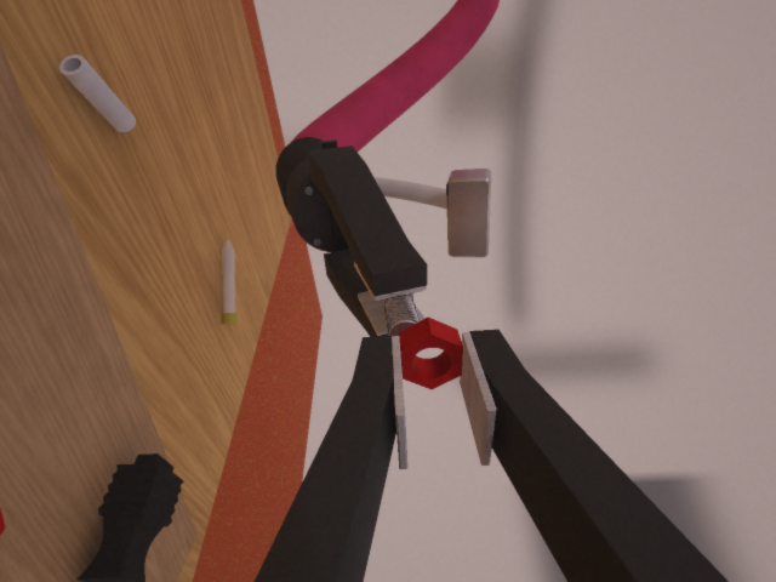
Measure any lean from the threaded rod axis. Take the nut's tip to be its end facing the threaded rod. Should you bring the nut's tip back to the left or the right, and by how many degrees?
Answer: The left, 4°
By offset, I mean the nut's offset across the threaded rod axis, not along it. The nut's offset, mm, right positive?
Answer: 6.6 mm
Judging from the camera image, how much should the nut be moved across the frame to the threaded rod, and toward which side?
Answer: 6.6 mm toward the left
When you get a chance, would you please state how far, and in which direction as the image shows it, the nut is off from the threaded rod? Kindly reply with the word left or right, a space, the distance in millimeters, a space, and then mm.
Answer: right 6.6 mm
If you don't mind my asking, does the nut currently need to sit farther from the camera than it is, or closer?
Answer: closer
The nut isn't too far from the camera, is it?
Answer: Yes, it is.
